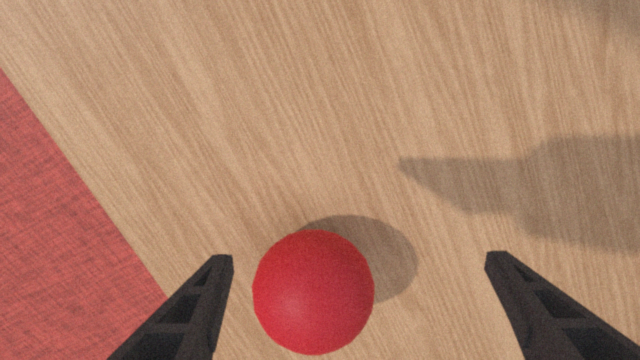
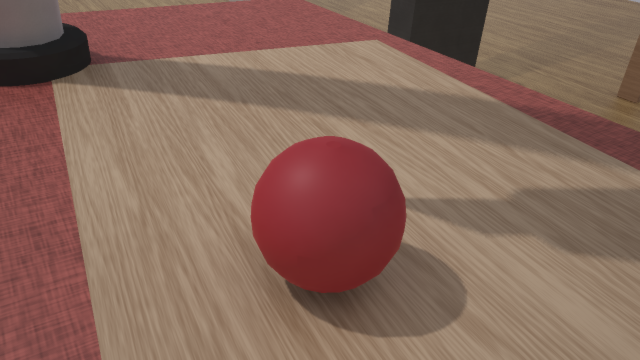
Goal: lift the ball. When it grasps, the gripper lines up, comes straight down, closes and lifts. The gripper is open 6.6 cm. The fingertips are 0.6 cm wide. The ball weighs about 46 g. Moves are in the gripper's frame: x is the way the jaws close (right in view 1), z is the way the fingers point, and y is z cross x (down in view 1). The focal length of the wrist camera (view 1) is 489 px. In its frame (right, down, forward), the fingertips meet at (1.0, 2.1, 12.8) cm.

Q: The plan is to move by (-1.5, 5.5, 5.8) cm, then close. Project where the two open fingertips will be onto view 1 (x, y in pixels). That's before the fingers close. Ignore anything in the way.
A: (232, 287) and (389, 285)

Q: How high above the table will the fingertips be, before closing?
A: 3.1 cm

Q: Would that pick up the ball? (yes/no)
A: yes

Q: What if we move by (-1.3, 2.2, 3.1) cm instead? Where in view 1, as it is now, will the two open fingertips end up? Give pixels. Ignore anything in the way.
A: (215, 262) and (409, 260)

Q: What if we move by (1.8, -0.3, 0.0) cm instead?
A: (301, 252) and (555, 248)

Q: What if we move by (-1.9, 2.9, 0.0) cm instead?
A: (177, 346) and (405, 343)
